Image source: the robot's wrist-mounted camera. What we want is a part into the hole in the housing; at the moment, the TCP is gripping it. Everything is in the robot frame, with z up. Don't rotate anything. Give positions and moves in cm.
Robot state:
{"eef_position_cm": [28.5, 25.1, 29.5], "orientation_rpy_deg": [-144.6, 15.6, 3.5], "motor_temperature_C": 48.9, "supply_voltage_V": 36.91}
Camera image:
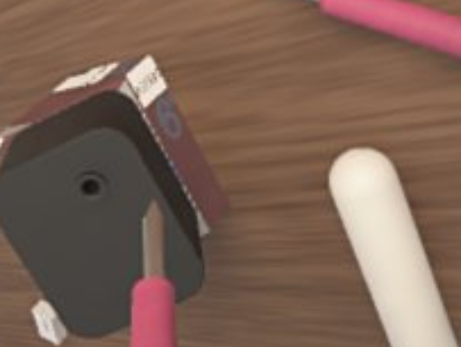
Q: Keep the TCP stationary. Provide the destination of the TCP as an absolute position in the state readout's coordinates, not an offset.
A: [28.5, 25.1, 29.5]
